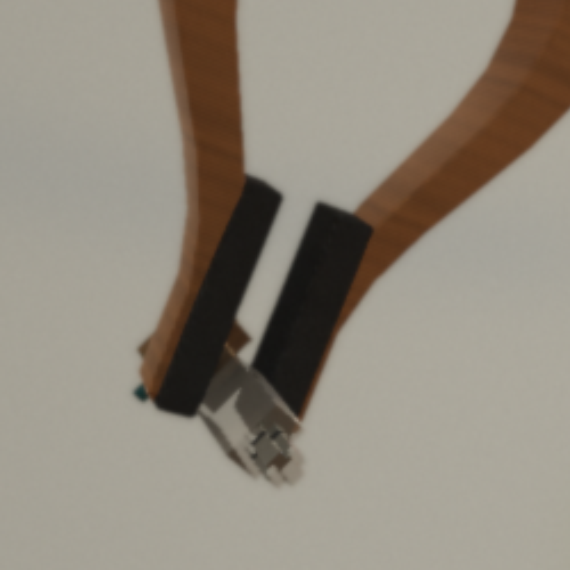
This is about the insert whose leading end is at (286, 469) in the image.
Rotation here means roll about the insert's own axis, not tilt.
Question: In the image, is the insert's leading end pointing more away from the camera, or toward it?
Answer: toward
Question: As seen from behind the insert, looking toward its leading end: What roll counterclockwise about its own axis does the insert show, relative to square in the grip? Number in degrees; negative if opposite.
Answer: +24.6
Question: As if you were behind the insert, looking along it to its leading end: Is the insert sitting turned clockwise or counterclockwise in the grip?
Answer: counterclockwise
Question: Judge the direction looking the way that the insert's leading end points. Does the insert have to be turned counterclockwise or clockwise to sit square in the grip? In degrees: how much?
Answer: clockwise, 24.6°
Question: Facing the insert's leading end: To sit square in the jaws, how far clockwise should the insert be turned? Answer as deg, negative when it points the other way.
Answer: -24.6
